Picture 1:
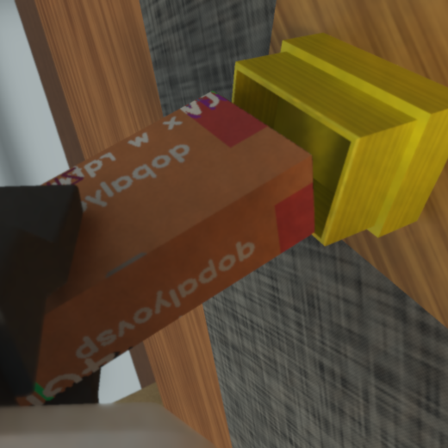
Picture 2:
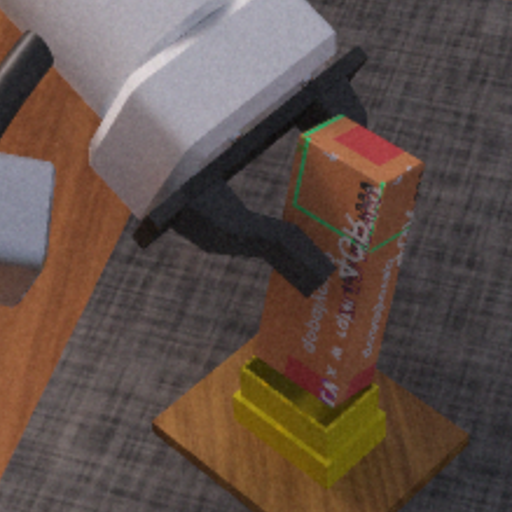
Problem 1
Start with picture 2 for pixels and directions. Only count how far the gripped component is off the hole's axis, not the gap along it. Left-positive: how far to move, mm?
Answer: 1.3 mm

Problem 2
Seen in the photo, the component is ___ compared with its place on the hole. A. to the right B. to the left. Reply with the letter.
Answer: A

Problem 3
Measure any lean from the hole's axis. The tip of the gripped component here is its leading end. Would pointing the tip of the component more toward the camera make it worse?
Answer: Yes

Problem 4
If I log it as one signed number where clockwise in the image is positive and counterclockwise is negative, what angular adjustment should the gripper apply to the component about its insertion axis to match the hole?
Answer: 2.5°

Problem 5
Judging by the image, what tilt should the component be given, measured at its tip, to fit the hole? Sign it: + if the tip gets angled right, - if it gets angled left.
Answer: 10.5°

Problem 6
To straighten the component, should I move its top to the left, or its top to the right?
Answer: Top to the left
